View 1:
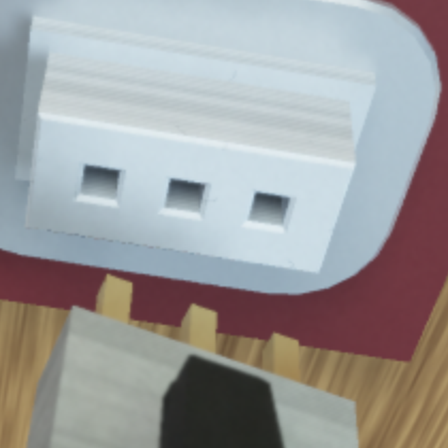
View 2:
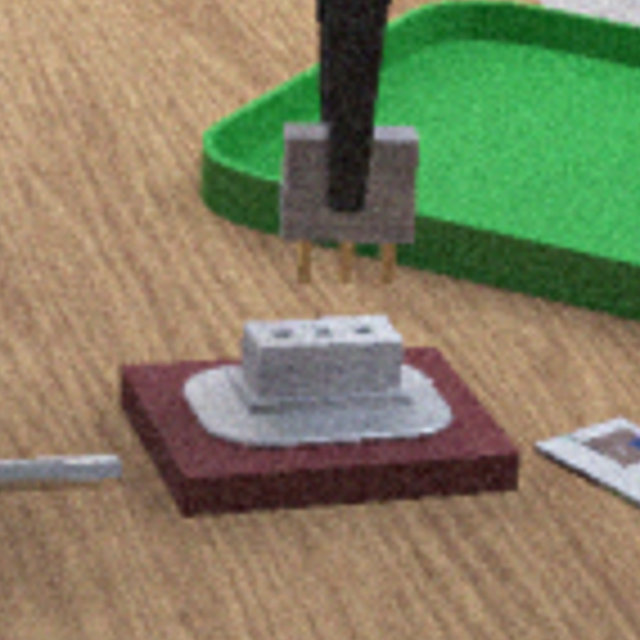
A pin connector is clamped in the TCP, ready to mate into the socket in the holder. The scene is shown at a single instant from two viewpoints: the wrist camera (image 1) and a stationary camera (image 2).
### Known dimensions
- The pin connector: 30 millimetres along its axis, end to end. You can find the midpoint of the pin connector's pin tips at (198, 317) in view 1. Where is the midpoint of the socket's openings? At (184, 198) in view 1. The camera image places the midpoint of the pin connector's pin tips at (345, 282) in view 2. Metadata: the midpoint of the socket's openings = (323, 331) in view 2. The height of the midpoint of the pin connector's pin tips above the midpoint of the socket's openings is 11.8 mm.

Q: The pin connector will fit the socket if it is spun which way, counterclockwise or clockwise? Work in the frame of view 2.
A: counterclockwise

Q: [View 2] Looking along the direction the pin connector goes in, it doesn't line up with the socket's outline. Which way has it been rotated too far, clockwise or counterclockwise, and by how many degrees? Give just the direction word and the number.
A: clockwise 12.2

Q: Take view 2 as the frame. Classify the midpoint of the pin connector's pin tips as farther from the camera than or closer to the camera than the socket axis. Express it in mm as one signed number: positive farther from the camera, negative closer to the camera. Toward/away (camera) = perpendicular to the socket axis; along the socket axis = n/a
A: -3.0

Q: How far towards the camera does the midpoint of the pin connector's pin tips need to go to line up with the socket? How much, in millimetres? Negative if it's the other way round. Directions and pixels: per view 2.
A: -3.0

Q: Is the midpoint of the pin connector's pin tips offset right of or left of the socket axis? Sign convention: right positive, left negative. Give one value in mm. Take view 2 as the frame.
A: 3.5

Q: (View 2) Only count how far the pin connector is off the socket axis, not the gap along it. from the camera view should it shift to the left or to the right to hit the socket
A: to the left

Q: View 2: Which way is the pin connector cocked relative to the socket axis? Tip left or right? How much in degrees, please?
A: right, 1.5°

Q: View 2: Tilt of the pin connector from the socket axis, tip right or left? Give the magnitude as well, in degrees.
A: right, 1.5°

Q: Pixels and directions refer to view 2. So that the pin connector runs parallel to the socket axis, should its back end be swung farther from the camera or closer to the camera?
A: closer
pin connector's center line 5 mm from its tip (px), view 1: (197, 353)
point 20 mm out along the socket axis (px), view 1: (176, 342)
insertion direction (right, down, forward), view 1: [0.08, -0.74, 0.67]
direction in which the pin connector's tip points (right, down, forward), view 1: [0.08, -0.71, 0.70]
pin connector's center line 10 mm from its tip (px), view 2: (347, 233)
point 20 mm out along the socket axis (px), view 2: (330, 236)
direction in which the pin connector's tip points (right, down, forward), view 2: [-0.07, 0.93, 0.35]
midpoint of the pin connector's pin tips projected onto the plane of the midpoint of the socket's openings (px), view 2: (341, 338)
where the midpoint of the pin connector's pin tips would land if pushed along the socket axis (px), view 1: (201, 236)

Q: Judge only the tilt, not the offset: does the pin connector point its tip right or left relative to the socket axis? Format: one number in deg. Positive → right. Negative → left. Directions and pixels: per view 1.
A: 0.4
